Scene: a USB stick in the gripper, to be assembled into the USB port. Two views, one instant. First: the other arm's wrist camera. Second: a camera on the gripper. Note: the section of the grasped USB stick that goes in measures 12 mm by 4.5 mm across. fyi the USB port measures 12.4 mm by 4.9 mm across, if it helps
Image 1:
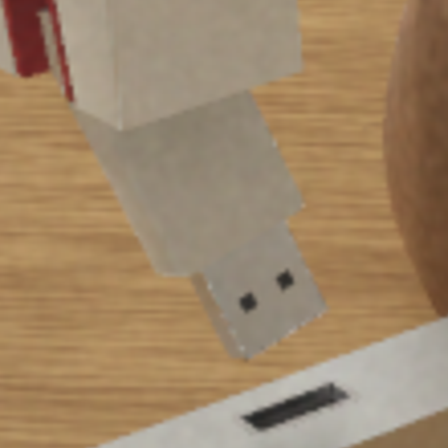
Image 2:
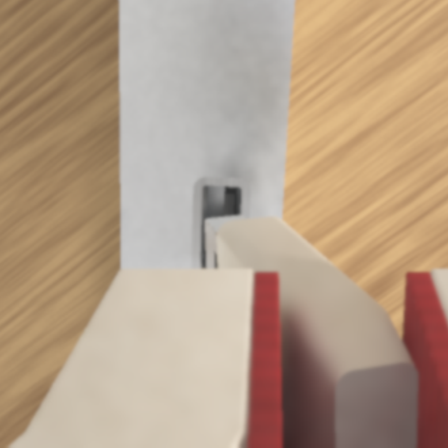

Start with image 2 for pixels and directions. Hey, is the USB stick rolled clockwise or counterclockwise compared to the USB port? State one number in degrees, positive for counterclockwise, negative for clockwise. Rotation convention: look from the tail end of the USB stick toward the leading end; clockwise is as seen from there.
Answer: +3
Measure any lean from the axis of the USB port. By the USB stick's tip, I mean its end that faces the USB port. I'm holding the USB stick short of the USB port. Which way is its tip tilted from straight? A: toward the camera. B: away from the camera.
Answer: B
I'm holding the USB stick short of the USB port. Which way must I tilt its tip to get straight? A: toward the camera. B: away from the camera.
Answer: A
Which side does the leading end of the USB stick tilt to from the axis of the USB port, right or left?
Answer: left
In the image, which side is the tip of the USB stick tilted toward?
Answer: Left
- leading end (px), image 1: (279, 334)
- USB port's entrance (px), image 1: (296, 407)
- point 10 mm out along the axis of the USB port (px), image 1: (283, 330)
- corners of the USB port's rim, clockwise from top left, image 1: (239, 417), (331, 382), (352, 397), (260, 432)
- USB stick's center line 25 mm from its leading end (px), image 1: (180, 137)
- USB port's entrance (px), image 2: (220, 231)
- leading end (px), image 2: (225, 267)
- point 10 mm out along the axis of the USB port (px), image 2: (215, 271)
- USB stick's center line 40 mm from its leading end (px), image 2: (357, 443)
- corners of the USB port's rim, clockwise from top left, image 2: (202, 184), (242, 186), (238, 276), (199, 274)
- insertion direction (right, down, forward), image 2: [0.00, -0.32, 0.95]
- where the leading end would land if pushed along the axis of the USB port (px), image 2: (229, 231)
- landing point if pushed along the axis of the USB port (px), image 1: (291, 404)
